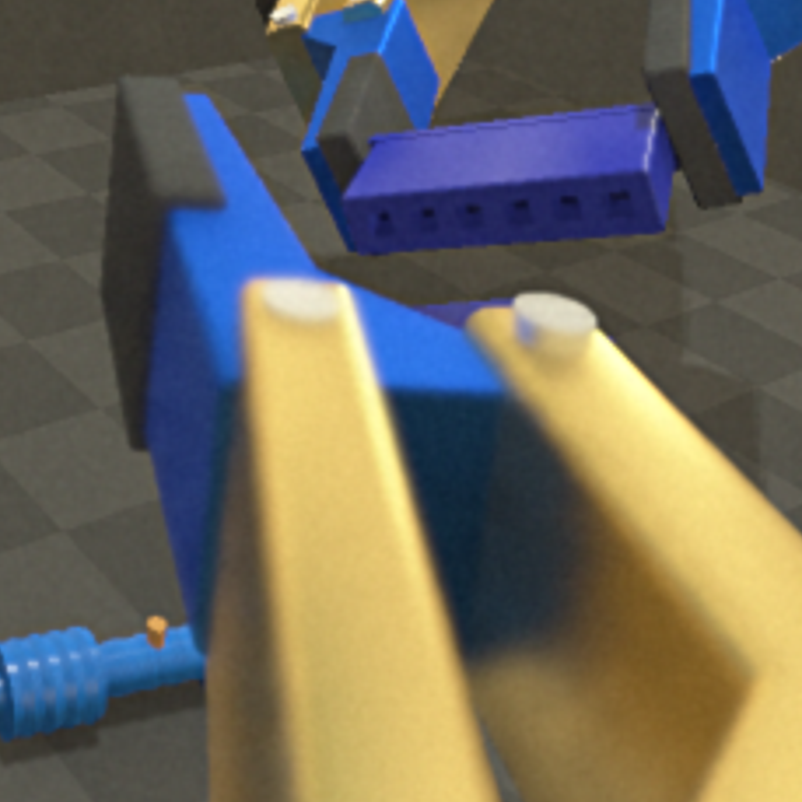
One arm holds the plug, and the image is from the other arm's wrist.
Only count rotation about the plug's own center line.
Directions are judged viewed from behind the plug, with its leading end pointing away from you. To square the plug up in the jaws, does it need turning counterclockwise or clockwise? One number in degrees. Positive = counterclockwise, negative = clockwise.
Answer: -4
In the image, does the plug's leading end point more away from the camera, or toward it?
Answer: Toward
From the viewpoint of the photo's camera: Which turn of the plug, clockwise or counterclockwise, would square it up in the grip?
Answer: Counterclockwise
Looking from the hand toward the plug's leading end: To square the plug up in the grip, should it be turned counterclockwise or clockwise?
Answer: Clockwise
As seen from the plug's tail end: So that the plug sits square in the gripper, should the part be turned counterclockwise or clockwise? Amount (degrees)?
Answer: 4° clockwise
